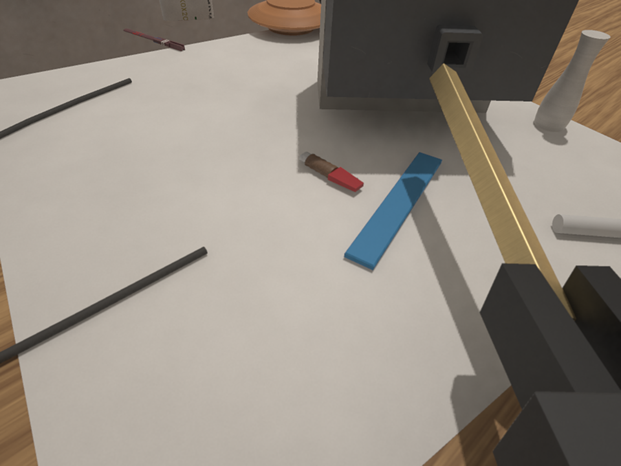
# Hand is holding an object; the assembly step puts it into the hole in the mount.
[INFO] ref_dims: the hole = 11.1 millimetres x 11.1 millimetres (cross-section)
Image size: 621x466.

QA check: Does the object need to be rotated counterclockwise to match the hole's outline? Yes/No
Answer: Yes

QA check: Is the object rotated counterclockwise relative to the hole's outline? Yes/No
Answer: No

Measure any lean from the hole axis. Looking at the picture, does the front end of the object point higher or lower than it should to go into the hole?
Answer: higher

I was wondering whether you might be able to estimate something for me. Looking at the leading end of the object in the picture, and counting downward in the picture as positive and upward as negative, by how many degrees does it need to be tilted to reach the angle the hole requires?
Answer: +9°

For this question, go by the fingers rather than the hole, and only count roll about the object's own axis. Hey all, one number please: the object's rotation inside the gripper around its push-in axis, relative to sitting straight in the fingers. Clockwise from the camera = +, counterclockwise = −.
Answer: 30°

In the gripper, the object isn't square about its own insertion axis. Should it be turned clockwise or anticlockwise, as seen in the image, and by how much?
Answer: anticlockwise, 30°

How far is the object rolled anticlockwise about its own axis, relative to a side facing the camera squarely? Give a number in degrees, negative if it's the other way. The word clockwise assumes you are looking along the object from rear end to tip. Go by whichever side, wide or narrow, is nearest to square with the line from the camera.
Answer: 23

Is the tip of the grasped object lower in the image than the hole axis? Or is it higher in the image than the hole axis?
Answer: lower

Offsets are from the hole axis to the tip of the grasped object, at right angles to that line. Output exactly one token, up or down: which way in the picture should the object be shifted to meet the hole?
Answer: up

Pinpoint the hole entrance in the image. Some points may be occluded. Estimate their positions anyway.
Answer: x=456, y=54

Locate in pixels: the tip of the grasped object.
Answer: x=442, y=75

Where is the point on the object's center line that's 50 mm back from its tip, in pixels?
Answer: x=472, y=140

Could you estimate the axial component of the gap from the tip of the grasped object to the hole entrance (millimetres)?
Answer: 11.5 mm

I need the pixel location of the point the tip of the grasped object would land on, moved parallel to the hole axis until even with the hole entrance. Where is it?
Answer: x=437, y=66

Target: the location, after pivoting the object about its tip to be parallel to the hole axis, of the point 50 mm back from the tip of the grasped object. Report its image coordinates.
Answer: x=474, y=125
